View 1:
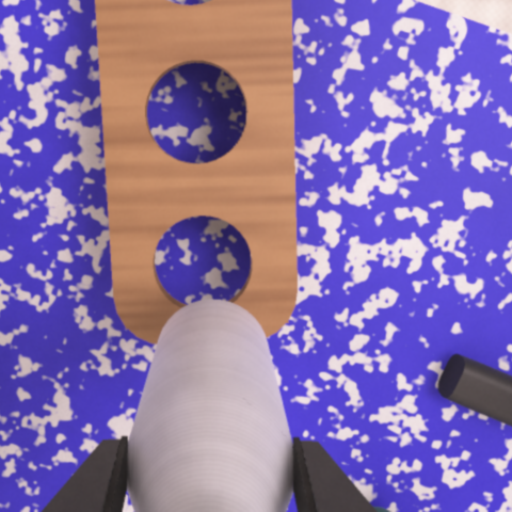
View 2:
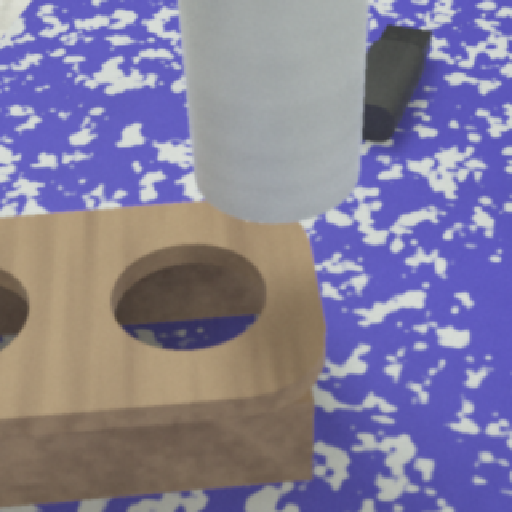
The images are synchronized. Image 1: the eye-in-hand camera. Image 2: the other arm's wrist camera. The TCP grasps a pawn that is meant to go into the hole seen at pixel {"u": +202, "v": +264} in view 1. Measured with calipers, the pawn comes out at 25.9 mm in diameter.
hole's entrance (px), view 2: [188, 294]
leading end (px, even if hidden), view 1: [212, 352]
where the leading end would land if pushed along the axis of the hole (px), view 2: [278, 279]
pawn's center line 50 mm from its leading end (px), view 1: [209, 492]
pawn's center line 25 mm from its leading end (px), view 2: [273, 24]
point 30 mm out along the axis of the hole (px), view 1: [200, 297]
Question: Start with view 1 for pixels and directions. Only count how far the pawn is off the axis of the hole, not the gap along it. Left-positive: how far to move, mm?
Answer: 3.1 mm
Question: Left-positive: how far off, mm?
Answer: -3.1 mm
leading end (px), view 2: [276, 172]
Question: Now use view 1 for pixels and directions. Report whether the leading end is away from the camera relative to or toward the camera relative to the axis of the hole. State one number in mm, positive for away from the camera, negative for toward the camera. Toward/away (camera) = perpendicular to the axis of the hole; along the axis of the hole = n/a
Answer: 15.5
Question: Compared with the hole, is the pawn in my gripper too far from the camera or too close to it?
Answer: It's too far from the camera.
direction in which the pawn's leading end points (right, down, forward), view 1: [0.02, -0.12, 0.99]
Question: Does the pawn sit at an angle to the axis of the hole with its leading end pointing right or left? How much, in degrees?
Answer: right, 1°
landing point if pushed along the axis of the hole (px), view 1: [212, 320]
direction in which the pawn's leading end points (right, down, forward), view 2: [0.03, 0.63, 0.77]
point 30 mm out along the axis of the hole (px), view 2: [172, 147]
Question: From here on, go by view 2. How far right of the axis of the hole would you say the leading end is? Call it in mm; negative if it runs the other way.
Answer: 15.6
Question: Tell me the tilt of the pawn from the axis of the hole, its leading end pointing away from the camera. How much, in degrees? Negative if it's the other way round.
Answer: 1
